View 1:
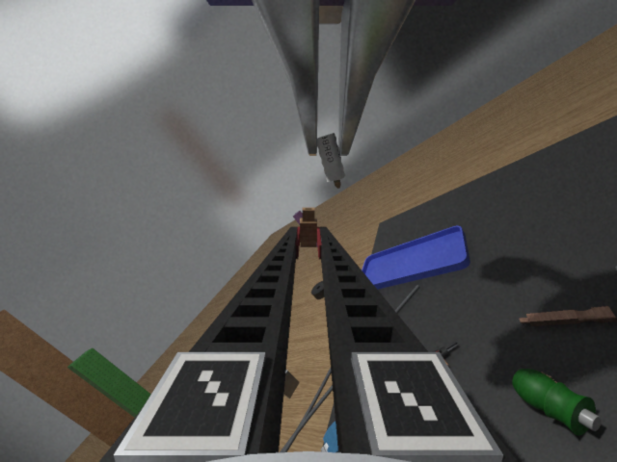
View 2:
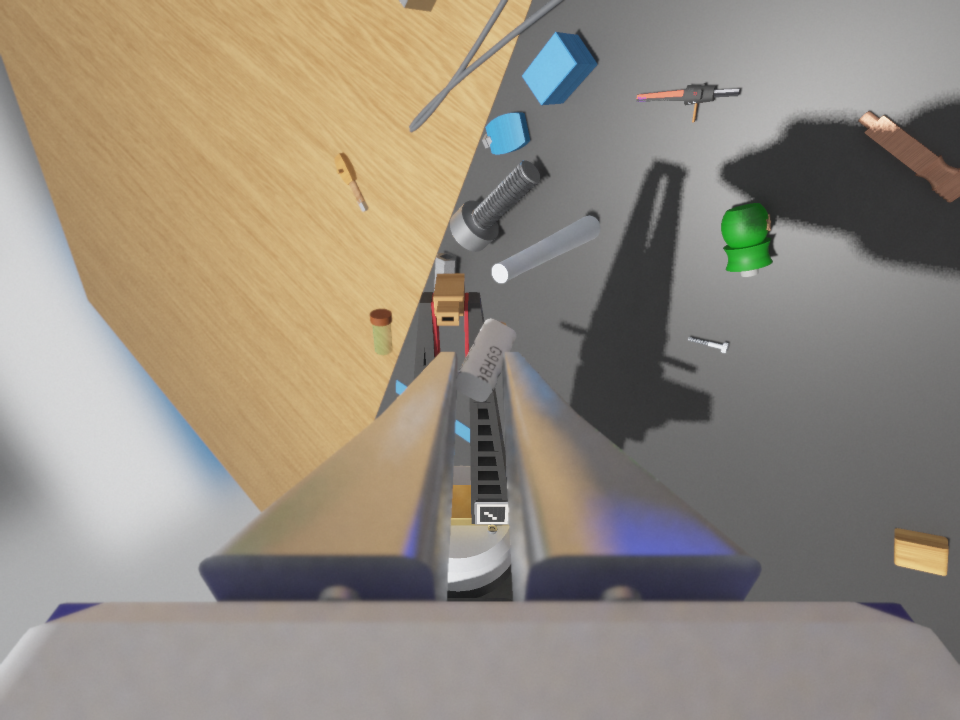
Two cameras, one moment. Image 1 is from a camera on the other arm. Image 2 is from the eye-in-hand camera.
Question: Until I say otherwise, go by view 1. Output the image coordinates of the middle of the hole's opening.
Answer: (308, 208)
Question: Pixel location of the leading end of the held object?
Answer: (338, 188)
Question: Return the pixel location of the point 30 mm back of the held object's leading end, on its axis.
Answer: (325, 136)
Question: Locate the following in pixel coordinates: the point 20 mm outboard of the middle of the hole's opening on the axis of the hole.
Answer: (308, 175)
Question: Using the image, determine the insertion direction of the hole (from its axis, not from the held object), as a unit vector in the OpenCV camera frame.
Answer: [0.00, 0.91, 0.42]
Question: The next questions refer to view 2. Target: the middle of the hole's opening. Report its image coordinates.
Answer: (447, 319)
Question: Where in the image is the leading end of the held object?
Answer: (503, 322)
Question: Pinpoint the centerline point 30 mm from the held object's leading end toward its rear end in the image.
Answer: (473, 386)
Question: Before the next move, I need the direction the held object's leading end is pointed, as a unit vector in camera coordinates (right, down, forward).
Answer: [0.30, -0.61, 0.73]
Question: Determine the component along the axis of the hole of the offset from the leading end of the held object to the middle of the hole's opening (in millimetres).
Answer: 11 mm
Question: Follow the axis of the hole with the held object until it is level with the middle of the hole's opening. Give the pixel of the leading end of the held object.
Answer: (501, 303)
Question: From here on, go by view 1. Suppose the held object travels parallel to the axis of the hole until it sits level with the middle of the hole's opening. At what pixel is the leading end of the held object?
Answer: (337, 205)
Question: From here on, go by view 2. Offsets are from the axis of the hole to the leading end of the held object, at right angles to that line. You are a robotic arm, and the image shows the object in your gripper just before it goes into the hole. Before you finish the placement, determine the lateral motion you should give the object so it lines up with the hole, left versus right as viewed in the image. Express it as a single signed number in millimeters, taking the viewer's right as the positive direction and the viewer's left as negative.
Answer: -18 mm
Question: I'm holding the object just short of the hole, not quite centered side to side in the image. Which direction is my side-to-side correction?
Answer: Leftward.
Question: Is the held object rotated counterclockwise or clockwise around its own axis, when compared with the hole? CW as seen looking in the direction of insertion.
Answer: Clockwise
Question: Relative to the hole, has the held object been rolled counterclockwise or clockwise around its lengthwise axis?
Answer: Clockwise
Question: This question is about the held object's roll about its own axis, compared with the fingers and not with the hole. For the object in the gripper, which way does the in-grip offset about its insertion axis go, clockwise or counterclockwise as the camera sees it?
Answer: clockwise
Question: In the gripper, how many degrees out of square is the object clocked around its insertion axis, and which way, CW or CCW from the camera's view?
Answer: 23° CW
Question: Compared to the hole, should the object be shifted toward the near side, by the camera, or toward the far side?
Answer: Toward the far side, 7 mm.
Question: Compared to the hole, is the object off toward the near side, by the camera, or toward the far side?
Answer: Toward the near side, 7 mm.
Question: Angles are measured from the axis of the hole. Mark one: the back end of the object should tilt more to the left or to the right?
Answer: right
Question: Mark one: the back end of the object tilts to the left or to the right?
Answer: left
